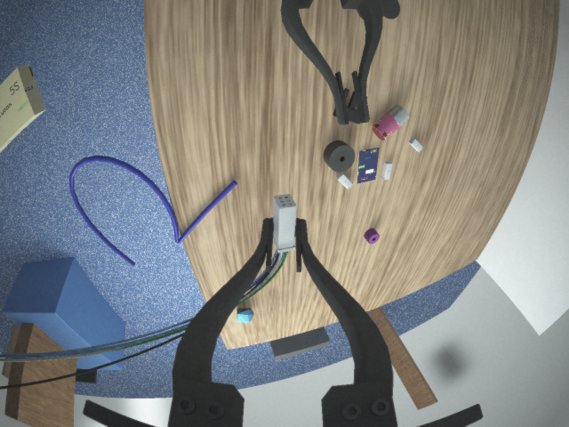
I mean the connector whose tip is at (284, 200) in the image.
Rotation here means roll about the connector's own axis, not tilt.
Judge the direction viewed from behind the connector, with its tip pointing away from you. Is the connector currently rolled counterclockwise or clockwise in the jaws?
Clockwise
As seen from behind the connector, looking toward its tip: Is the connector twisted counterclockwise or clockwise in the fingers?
Clockwise
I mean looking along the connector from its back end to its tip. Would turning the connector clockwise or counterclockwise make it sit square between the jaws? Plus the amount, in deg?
Counterclockwise, 17 degrees
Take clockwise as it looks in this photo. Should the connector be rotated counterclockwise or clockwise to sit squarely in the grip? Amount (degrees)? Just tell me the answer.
Clockwise, 17 degrees
